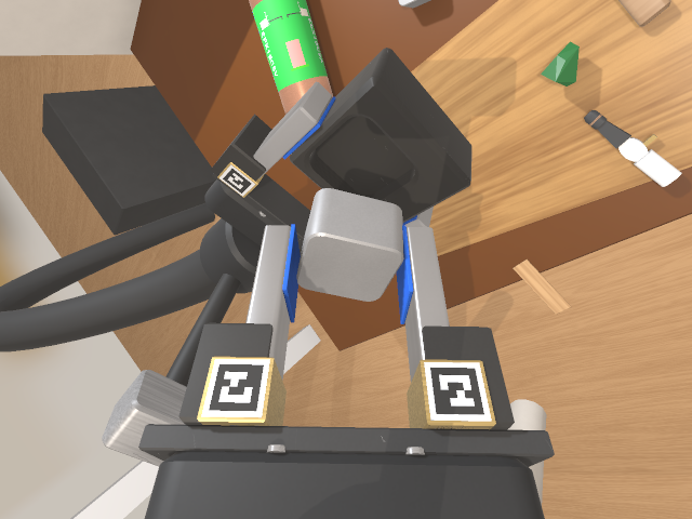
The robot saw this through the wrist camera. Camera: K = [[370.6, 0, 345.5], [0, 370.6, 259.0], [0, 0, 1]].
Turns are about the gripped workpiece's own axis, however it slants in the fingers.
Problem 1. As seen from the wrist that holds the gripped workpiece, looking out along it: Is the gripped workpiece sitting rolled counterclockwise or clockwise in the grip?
clockwise

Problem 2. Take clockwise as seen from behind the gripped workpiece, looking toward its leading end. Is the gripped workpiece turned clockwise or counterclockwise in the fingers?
clockwise

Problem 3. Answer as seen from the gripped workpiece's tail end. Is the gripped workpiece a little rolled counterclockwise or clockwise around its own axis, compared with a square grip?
clockwise

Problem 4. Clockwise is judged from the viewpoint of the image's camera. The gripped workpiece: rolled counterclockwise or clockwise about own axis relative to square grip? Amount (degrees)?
clockwise, 14.2°
